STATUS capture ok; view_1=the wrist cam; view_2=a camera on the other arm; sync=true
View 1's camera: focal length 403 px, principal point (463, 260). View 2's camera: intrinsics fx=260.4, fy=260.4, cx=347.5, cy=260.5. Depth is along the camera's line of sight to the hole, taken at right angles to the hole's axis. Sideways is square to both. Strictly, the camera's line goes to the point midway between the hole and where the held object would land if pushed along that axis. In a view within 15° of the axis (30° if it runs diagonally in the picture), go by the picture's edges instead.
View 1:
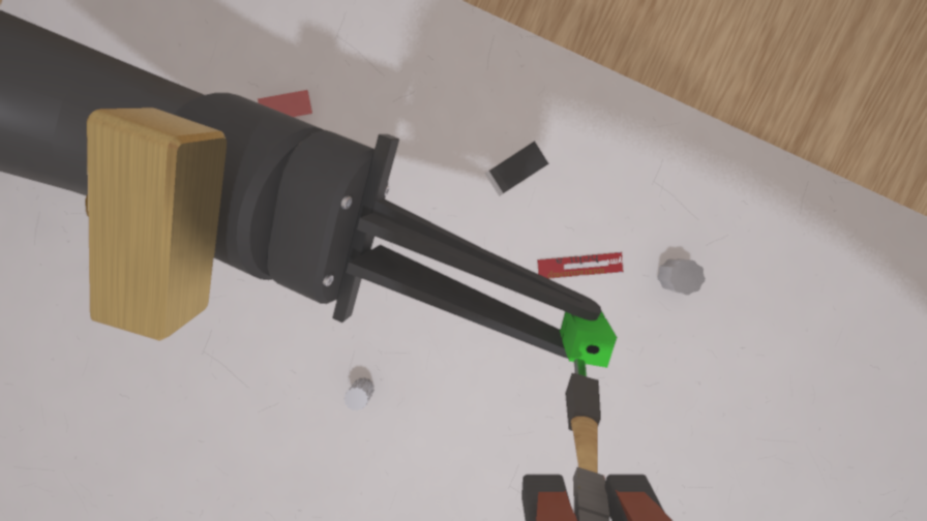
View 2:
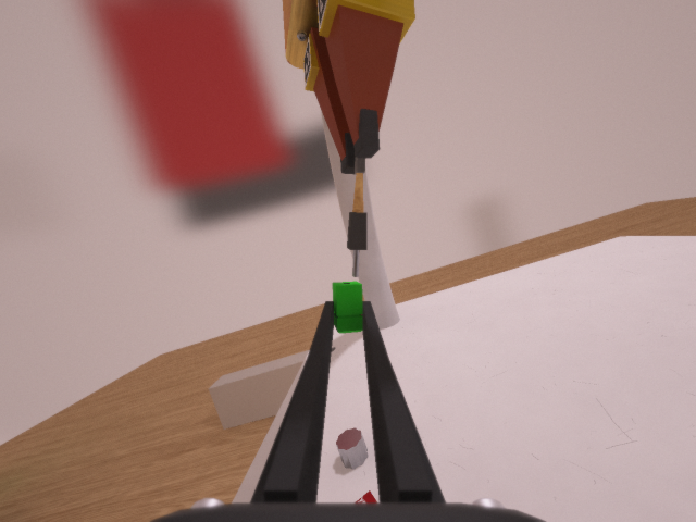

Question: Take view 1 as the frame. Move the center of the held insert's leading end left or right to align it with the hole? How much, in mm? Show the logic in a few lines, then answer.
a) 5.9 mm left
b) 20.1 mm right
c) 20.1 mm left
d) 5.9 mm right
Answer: Tip at (579, 362), hole at (592, 349)
Gap along the axis ≈ 3.8 mm
Pushed straight in, it lands at (577, 356)
Its miss has a component of 16.6 px left
Scale that way ≈ 2.79 px/mm
Offset = 16.6 / 2.79 = 5.9 mm
Final answer: d
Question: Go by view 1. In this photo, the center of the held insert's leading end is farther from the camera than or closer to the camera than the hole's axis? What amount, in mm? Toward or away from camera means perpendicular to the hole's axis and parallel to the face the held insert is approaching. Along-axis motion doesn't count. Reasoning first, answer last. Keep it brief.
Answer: View 1: tip at (579, 362), hole at (592, 349)
View 2: tip at (355, 276), hole at (346, 283)
Let g be the gap along the axis, d the offset away from view 1's camera, and s the offset to the right in view 1
s ≈ -6.0 mm
In view 1 it looks 2.6 mm out along the axis: 0.56 g + 0.83 d + 0.03 s = 2.6
In view 2 it looks 3.3 mm out along the axis: 0.99 g + 0.08 d + 0.09 s = 3.3
Solving: g = 3.8 mm, d = 0.8 mm
Final answer: 0.8 mm farther
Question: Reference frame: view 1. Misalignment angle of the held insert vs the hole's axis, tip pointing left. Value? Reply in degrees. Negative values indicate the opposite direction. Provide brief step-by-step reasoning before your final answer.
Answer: Tip at (579, 362)
50 mm back along its center line: (588, 477)
If it were straight, that would be at (621, 479)
The difference has a component of 30.7 px left
At about 4.16 px/mm, that's 30.7 / 4.16 = 7.4 mm
Its back end leans asin(7.4 / 50) = 9° that way, so its tip points right
Final answer: -9
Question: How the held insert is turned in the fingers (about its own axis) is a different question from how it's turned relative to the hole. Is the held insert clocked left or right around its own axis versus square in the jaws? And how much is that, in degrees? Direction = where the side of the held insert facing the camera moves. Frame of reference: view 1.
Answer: 10 deg right
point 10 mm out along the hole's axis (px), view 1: (599, 365)
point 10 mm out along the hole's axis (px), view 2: (345, 264)
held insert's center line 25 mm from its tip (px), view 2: (357, 226)
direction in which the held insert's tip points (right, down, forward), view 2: [-0.03, 0.98, 0.17]
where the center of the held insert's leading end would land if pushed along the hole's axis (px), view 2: (355, 283)
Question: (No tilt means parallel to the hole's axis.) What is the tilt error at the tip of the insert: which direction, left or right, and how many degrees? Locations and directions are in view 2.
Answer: Left, 4°
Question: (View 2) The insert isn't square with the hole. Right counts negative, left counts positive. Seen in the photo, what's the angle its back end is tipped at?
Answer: -4°
